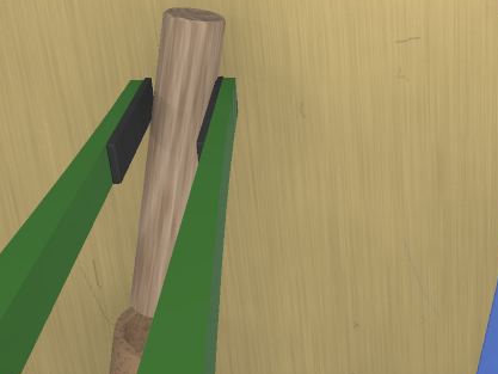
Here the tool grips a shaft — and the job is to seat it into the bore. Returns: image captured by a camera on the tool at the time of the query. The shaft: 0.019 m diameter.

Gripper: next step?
It's lined up and straight, so slide it straight in.
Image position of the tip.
[158, 300]
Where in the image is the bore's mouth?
[155, 327]
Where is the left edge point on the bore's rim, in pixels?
[125, 326]
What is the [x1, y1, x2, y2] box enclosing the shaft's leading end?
[133, 283, 183, 318]
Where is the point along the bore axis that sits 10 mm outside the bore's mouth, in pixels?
[158, 303]
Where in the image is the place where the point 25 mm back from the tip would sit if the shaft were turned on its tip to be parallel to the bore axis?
[166, 237]
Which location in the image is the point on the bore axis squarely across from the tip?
[158, 300]
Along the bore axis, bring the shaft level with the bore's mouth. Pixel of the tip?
[155, 327]
